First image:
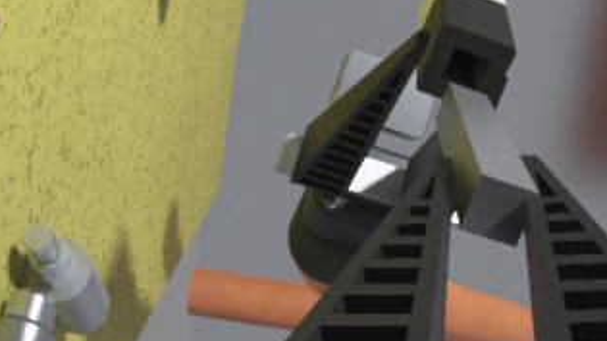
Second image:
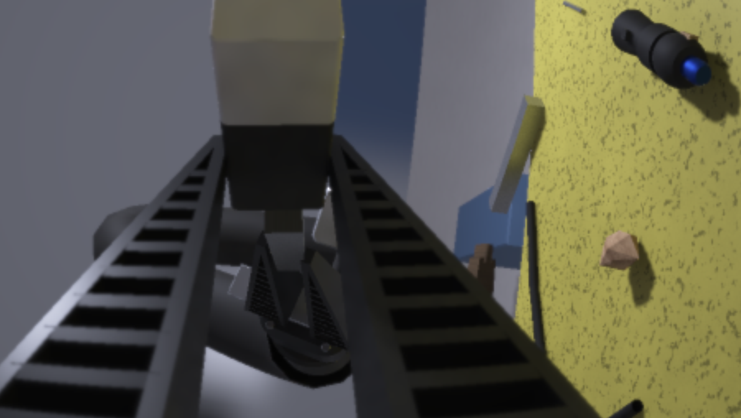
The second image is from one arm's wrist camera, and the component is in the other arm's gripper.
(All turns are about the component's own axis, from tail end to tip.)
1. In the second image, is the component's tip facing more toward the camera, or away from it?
toward
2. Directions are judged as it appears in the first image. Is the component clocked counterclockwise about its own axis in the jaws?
no
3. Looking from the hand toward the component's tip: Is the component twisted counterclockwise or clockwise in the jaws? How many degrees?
clockwise, 23°
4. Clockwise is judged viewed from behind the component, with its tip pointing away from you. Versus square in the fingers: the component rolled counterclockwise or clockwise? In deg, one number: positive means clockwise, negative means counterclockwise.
23
